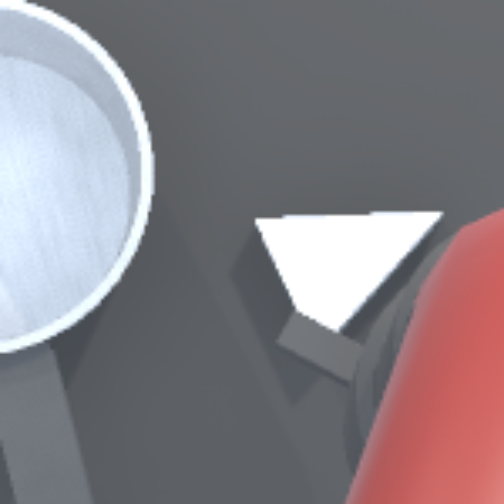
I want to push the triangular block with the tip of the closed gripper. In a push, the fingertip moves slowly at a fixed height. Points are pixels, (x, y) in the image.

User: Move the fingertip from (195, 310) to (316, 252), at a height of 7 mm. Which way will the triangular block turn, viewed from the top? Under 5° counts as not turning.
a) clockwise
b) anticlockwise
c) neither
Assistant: a
